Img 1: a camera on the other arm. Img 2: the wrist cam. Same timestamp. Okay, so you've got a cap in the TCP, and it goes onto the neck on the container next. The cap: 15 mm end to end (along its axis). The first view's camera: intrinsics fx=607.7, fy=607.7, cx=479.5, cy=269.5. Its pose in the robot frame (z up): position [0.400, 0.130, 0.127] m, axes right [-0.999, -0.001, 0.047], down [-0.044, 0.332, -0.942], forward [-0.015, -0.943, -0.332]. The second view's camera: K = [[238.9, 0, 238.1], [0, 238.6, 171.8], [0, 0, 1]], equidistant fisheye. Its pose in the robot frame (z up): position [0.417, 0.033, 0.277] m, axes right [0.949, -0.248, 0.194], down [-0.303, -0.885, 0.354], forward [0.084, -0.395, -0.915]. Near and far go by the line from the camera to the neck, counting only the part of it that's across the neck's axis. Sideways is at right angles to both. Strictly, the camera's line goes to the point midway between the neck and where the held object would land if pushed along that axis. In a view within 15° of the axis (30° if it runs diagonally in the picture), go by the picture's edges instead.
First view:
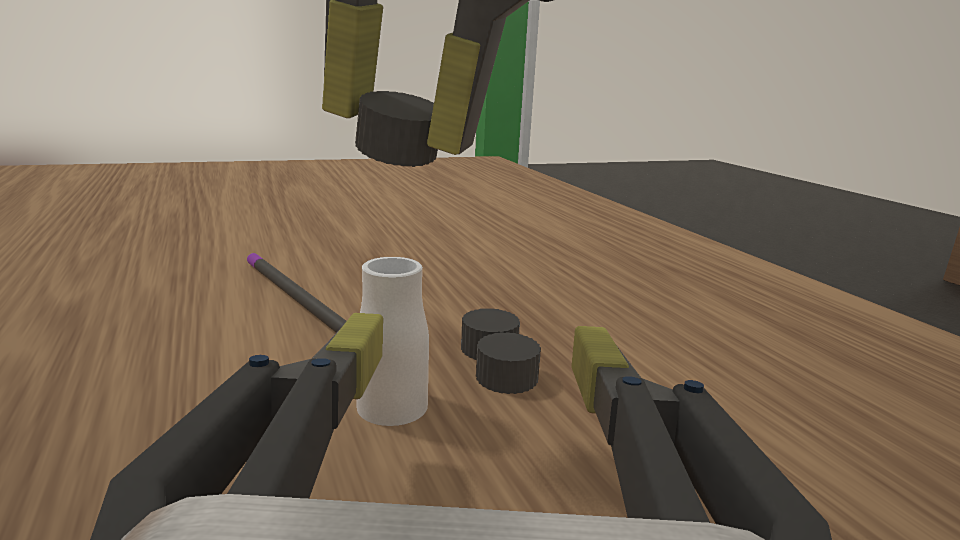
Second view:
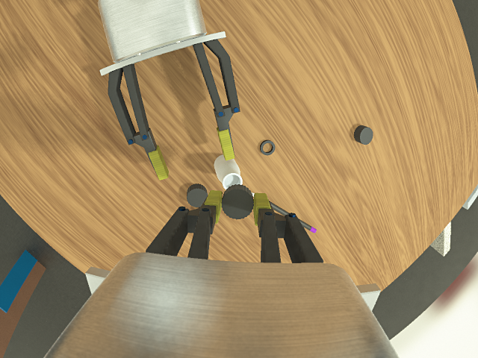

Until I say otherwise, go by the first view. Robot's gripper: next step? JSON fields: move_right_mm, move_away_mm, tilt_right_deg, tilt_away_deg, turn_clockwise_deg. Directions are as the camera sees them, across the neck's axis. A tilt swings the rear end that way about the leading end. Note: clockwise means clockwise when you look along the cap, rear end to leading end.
{"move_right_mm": -1.3, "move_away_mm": 3.2, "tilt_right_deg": -8, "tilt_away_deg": 13, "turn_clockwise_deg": 0}
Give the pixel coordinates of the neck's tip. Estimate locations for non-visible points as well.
[392, 265]
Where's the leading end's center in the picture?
[396, 149]
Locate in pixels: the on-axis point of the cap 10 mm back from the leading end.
[400, 119]
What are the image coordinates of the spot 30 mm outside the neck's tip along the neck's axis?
[392, 180]
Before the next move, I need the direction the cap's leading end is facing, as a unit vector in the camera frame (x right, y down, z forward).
[-0.20, 0.83, 0.51]
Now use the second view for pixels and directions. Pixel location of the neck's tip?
[232, 182]
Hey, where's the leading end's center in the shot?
[237, 198]
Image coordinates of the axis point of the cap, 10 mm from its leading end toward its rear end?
[237, 202]
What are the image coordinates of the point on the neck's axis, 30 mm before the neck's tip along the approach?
[238, 195]
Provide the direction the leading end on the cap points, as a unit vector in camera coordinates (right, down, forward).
[0.02, -0.21, 0.98]
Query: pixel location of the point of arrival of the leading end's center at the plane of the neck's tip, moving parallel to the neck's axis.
[230, 180]
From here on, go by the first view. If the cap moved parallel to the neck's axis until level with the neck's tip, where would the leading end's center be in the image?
[396, 268]
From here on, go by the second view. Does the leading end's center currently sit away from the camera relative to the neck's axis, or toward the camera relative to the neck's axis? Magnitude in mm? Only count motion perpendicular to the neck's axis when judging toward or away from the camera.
Toward, 3.2 mm
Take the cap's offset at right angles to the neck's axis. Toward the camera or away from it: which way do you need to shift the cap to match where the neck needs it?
Away
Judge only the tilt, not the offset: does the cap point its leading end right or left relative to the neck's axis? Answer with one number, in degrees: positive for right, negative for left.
+8
